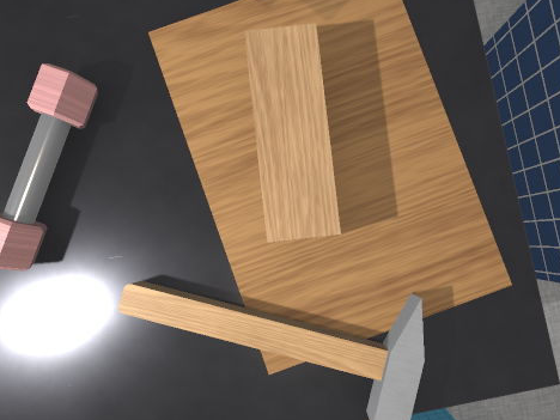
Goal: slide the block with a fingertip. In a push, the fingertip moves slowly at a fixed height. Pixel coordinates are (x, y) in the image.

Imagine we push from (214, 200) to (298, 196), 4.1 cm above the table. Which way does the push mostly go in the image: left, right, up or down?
right

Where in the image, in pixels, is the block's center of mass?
(292, 139)

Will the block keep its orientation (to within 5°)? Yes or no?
No
